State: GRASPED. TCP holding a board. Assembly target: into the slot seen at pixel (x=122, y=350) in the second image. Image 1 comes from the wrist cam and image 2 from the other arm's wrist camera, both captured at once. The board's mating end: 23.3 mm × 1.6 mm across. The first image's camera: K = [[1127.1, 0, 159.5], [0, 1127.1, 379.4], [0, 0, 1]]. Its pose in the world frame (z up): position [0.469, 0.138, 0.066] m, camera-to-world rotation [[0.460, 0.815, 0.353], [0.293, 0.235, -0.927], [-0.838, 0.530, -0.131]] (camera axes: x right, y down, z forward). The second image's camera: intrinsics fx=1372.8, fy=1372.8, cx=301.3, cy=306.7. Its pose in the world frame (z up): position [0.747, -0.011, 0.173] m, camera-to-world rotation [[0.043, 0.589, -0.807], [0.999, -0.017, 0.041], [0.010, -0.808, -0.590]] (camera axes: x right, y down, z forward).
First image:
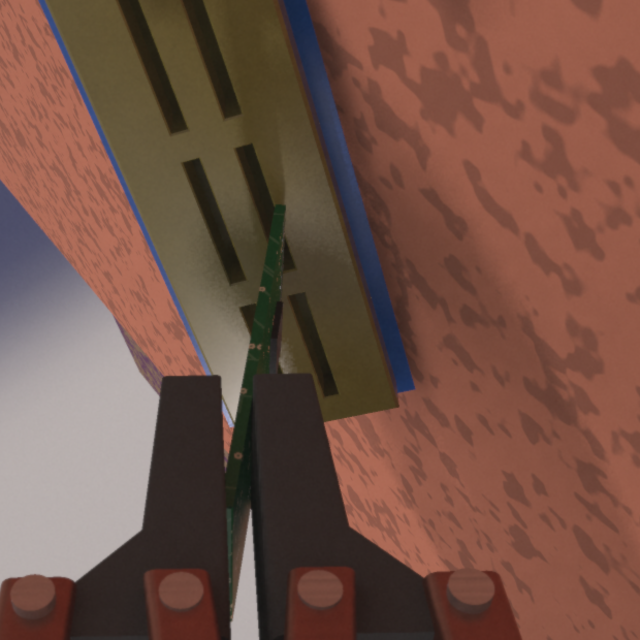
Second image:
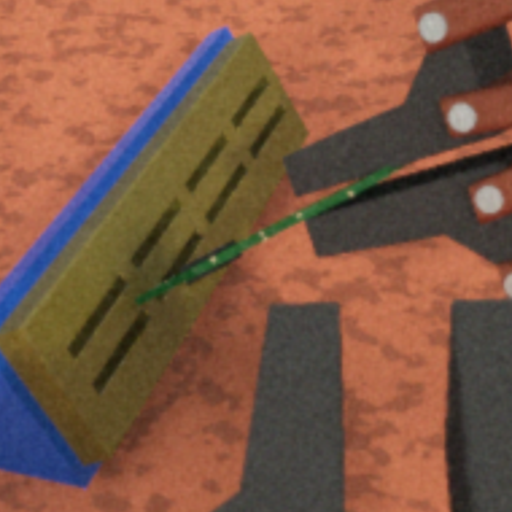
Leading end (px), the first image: (278, 264)
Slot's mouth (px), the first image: (314, 347)
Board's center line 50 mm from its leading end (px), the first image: (236, 508)
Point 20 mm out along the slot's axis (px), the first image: (320, 432)
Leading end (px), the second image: (166, 284)
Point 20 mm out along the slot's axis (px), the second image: (208, 323)
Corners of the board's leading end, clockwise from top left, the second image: (133, 299), (193, 265), (197, 271), (137, 306)
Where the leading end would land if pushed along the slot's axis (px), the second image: (160, 287)
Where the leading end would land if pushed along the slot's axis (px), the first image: (278, 258)
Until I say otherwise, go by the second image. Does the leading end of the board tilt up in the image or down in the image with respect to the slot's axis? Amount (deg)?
Down, 7 degrees
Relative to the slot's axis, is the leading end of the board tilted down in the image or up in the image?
Down
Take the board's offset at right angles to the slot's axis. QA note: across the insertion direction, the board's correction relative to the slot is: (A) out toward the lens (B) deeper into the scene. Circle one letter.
A
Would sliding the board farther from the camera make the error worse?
Yes
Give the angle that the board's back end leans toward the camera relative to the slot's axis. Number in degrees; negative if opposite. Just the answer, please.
2
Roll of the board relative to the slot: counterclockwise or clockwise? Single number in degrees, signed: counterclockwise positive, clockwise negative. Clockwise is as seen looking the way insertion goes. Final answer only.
-17
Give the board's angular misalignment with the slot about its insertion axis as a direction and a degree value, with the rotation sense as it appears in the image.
clockwise 17 deg
